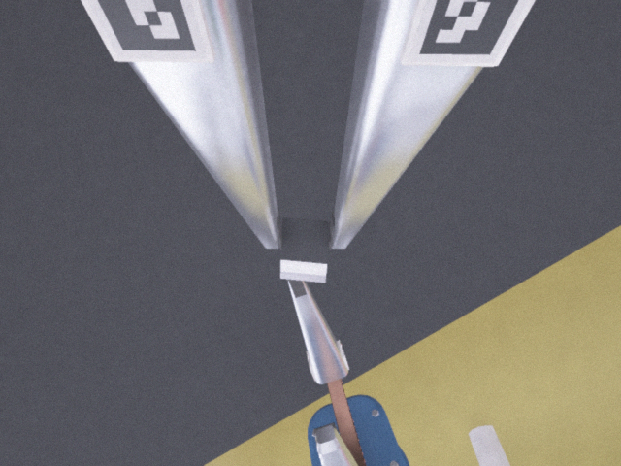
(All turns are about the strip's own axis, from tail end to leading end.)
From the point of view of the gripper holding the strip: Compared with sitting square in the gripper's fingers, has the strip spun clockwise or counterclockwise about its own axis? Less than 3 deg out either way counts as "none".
Clockwise
